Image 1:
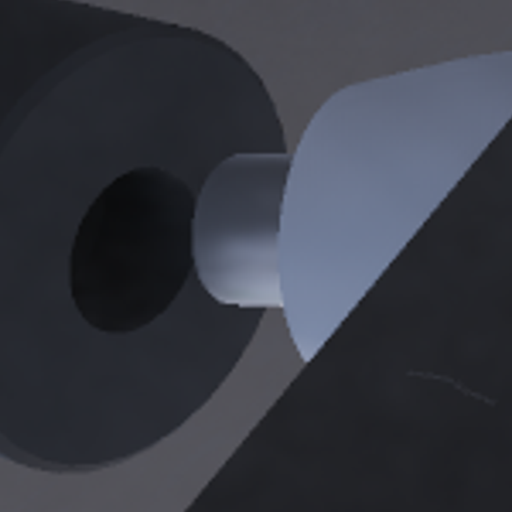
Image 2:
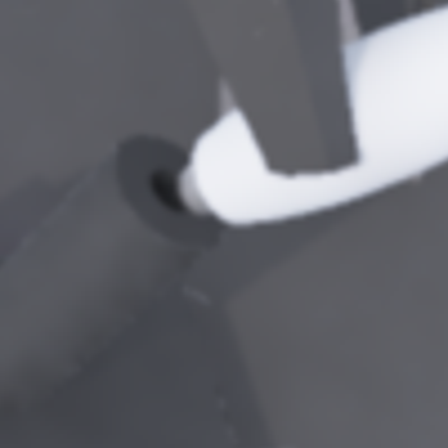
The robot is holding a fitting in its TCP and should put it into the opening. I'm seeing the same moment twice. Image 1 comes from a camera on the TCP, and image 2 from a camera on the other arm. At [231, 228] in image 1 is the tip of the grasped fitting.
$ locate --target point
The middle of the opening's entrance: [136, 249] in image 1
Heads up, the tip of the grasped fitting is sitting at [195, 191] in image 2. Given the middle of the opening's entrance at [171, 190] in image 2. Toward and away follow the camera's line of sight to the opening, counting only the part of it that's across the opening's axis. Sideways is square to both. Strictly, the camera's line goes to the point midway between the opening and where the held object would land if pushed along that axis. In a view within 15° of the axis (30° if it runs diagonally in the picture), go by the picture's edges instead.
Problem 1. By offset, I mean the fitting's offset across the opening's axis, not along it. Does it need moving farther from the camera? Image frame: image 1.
No.
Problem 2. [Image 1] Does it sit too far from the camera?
Yes.
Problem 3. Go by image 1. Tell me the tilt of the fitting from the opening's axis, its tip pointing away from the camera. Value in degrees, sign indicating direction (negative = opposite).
-10
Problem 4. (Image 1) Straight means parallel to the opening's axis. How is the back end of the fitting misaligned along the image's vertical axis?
Tilted up
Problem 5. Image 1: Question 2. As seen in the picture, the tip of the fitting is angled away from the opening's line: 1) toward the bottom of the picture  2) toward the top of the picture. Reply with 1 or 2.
1
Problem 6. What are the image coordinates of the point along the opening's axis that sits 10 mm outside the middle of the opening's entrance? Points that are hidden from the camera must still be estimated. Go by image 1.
[338, 309]
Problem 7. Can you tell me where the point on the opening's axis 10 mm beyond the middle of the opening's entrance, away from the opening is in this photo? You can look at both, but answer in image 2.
[220, 142]
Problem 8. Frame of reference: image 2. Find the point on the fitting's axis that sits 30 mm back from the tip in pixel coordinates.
[397, 102]
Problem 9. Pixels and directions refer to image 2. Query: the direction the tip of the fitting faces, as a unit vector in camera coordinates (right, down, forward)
[-0.74, 0.24, 0.62]
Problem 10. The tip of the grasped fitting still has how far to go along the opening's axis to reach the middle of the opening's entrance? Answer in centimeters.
0.28 cm
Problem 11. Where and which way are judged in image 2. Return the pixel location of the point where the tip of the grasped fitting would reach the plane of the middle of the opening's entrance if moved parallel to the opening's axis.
[182, 205]
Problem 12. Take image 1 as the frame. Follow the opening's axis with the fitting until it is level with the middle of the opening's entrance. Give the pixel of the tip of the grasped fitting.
[176, 212]
